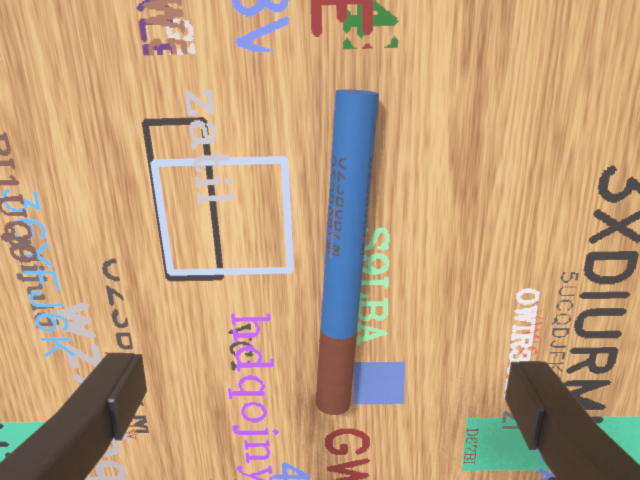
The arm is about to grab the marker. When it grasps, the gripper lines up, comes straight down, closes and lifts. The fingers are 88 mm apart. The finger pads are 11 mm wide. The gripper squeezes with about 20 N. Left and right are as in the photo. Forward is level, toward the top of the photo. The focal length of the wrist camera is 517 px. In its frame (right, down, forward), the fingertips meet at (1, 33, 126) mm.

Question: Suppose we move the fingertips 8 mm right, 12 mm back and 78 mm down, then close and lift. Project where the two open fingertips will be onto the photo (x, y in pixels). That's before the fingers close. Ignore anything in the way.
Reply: (234, 279) and (459, 283)

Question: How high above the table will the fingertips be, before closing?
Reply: 21 mm

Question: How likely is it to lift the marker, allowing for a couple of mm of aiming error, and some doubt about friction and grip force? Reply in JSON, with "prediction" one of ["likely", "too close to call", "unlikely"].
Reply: {"prediction": "unlikely"}

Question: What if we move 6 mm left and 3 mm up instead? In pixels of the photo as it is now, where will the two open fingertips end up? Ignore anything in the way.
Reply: (118, 378) and (486, 386)

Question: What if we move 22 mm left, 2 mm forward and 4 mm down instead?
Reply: (64, 354) and (415, 362)

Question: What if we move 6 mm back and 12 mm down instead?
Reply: (163, 364) and (489, 371)
